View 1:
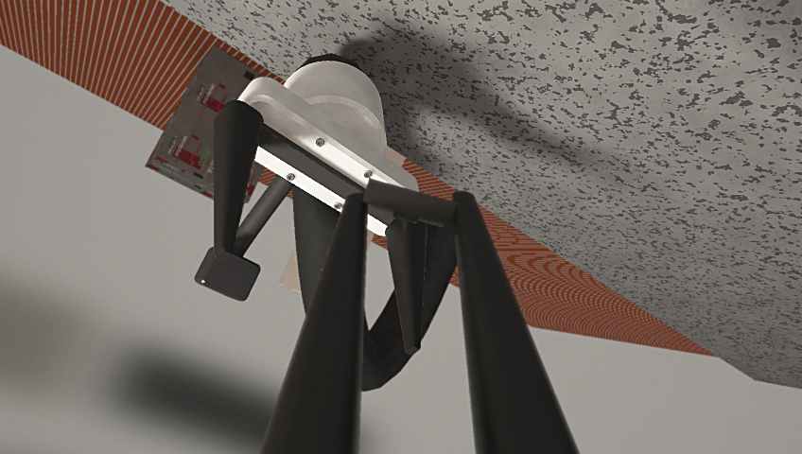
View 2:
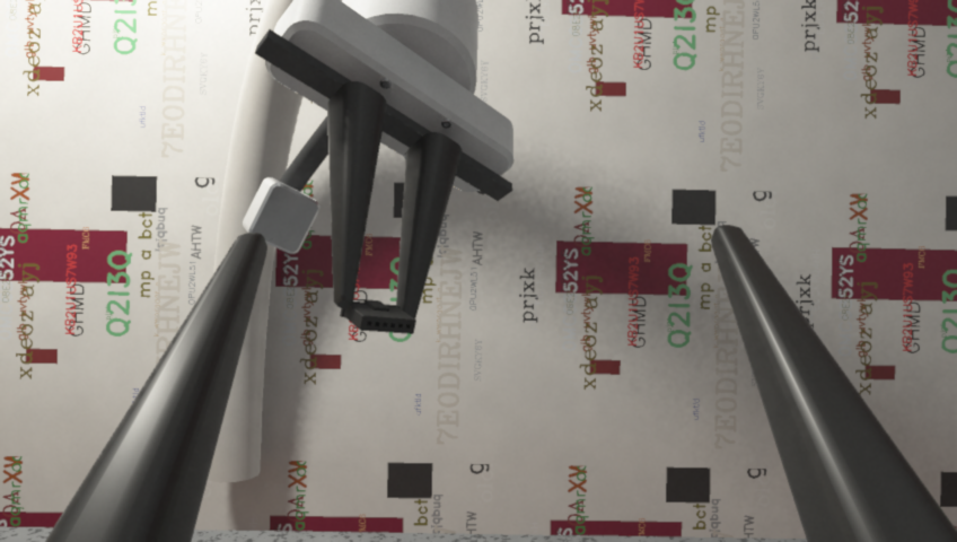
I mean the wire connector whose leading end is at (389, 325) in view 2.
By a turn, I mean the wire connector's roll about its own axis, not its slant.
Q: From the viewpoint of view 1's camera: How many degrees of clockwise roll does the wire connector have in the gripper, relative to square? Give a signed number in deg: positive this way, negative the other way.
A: 17
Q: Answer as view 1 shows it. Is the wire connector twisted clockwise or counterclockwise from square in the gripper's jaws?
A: clockwise
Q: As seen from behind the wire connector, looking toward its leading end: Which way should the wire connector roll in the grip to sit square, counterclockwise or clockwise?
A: counterclockwise
